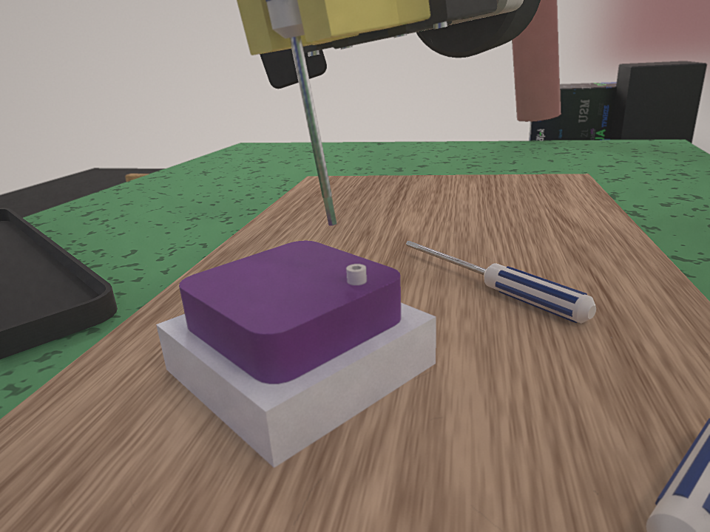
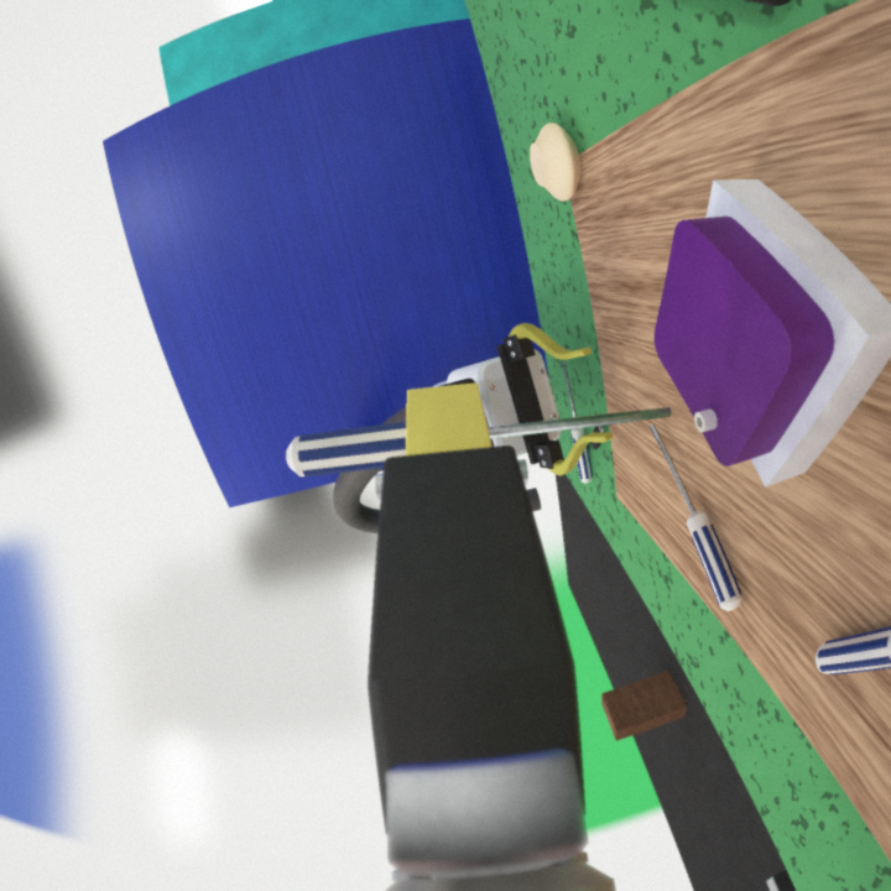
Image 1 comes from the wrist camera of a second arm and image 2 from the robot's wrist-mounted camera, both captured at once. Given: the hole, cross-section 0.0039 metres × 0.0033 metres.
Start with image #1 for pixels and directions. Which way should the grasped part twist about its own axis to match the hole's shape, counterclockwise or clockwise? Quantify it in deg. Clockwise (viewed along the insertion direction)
Hard to tell from this view: probably between 31° clockwise and 17° counterclockwise. I'd look again from closer, or from another side.
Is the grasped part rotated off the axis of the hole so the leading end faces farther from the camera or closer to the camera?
Farther
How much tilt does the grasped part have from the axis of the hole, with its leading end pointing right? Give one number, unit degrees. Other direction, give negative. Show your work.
Leading end at [332, 224]
50 mm back along its center line: [301, 68]
If it were straight, that would be at [321, 65]
The difference has a component of 19.6 px left
At about 3.35 px/mm, that's 19.6 / 3.35 = 5.9 mm
Its back end leans asin(5.9 / 50) = 7° that way, so its leading end points right
Answer: +7
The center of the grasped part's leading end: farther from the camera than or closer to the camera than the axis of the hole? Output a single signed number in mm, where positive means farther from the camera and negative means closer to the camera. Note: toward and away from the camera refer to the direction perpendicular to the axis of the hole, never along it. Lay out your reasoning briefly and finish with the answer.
Image #1: leading end at [332, 224], hole at [356, 267]
Image #2: leading end at [669, 411], hole at [699, 422]
Let g be the gap along the axis, d the offset away from image #1's camera, and s the offset to the right in image #1
s ≈ -6.8 mm
In image #1 it looks 15.2 mm out along the axis: 0.92 g + 0.38 d + 0.01 s = 15.2
In image #2 it looks 8.0 mm out along the axis: 0.88 g - 0.47 d + 0.09 s = 8.0
Solving: g = 13.6 mm, d = 7.2 mm
Answer: +7.2
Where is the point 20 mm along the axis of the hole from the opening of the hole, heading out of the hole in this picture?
[352, 210]
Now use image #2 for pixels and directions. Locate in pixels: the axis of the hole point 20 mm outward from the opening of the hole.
[645, 437]
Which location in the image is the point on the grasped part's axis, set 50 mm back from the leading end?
[504, 431]
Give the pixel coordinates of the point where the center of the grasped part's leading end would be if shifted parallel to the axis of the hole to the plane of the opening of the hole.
[706, 402]
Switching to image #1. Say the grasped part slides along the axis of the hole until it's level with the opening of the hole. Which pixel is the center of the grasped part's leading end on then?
[335, 261]
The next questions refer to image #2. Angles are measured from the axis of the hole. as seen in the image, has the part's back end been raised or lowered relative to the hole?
it's been raised.
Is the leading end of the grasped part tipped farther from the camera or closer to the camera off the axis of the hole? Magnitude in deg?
Closer, 1°
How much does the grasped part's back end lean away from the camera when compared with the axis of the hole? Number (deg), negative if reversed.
+1
